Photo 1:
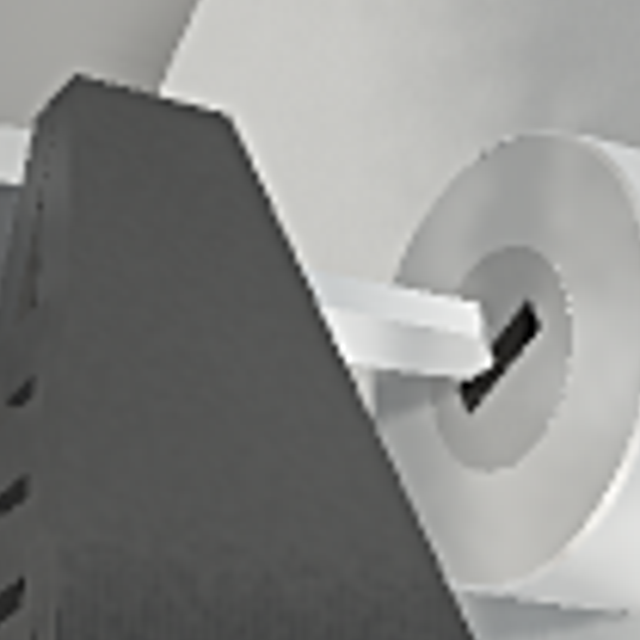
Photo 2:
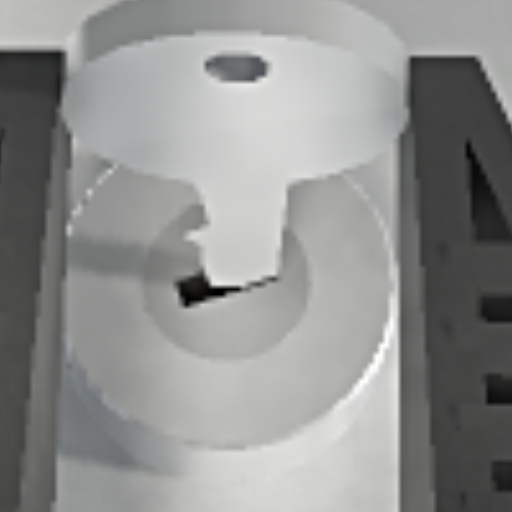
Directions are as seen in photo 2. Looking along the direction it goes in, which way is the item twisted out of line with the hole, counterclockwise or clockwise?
It's twisted 19.5° clockwise out of line.

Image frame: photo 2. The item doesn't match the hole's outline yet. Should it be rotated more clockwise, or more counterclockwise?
It should be rotated more counterclockwise.

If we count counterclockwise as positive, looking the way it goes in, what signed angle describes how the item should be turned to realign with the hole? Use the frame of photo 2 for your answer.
19.5°
